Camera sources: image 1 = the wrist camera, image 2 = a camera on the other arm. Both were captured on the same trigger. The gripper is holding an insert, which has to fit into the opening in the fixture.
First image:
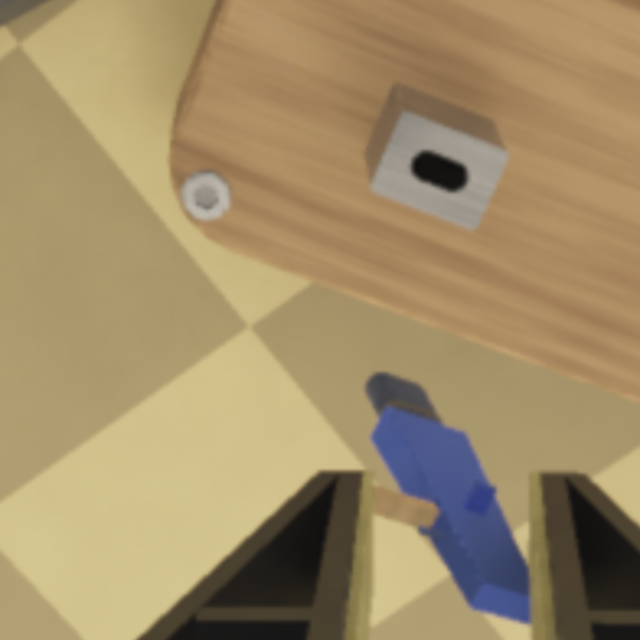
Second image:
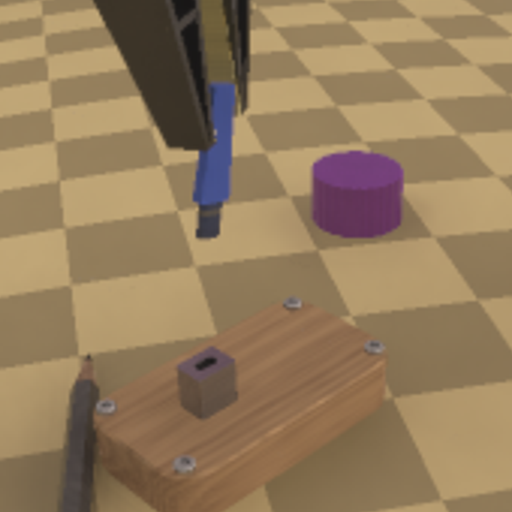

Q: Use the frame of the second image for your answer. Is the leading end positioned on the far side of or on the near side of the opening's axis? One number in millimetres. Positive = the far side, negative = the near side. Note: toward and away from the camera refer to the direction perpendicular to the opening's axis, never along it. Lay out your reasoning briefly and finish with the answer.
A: The second image: leading end at (207, 236), opening at (205, 363)
The first image: leading end at (394, 390), opening at (439, 171)
Let g be the gap along the axis, d the offset away from the second image's camera, and s the offset to the right in the second image
s ≈ 2.7 mm
In the second image it looks 27.3 mm out along the axis: 0.81 g + 0.59 d = 27.3
In the first image it looks -9.5 mm across the axis (right is positive): 0.98 d + 0.18 s = -9.5
Solving: g = 41.1 mm, d = -10.2 mm
Answer: -10.2
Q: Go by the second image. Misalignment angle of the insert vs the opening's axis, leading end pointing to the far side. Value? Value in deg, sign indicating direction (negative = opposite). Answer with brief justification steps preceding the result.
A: If it were straight, the insert would be seen about 61° from end-on
It's seen about 68° from end-on
Its back end leans 68 - 61 = 7° to the far side, so its leading end points to the near side
Answer: -7
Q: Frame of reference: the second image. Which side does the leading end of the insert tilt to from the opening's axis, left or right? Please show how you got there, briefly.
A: Leading end at (207, 236)
30 mm back along its center line: (220, 102)
If it were straight, that would be at (197, 107)
The difference has a component of 23.7 px right
At about 5.0 px/mm, that's 23.7 / 5.0 = 4.7 mm
Its back end leans asin(4.7 / 30) = 9° that way, so its leading end points left
Answer: left
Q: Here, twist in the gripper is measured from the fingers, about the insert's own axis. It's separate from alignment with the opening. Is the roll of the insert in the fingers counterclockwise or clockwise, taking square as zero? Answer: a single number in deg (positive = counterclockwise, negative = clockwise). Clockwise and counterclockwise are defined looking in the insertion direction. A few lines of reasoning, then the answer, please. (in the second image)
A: Across its leading end, its midline runs from (197, 238) to (217, 234)
Square in the fingers, that would run from (201, 240) to (212, 232)
So it's rolled about 27° clockwise
Answer: -27
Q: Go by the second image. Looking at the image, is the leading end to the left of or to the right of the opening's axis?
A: right
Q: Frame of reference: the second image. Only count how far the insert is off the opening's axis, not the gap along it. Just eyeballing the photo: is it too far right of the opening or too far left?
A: It's too far right.
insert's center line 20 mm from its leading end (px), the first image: (456, 507)
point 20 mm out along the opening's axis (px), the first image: (459, 231)
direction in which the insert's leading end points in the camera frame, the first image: [-0.27, -0.46, 0.84]
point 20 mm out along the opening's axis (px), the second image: (199, 294)
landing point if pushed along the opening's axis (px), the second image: (219, 387)
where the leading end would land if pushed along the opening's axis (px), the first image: (366, 240)
